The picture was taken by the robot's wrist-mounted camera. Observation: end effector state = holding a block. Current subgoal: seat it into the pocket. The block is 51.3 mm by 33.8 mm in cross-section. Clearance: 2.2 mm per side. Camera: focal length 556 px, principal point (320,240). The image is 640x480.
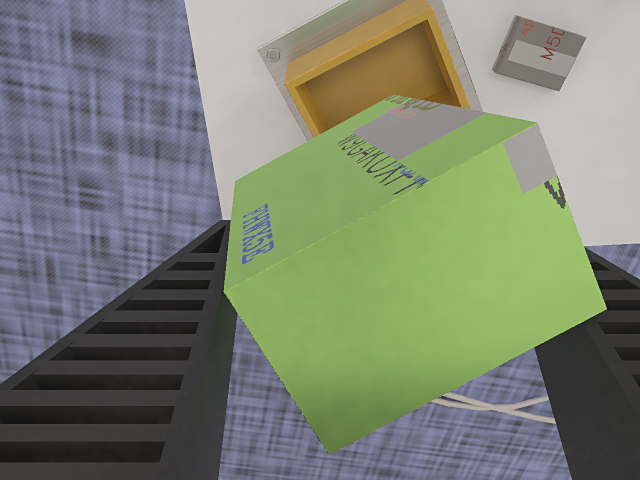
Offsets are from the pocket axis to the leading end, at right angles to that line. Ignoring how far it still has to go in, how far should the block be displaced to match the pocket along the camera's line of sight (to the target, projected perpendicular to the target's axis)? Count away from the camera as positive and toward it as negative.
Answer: -1.7 mm

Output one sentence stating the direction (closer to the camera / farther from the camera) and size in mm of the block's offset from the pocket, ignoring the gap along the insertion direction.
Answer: The block is 1.7 mm farther from the camera.

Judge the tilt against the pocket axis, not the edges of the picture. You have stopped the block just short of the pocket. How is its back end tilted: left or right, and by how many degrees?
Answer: Right, 10°

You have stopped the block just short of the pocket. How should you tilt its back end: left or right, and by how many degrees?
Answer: Left, 10°

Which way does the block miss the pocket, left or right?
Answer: left

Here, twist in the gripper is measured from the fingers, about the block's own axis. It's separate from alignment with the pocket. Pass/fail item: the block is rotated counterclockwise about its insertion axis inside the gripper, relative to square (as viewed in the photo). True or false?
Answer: True

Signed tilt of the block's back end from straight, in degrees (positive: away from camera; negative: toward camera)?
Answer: -12°

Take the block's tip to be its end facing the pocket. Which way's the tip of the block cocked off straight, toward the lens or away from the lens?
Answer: Away
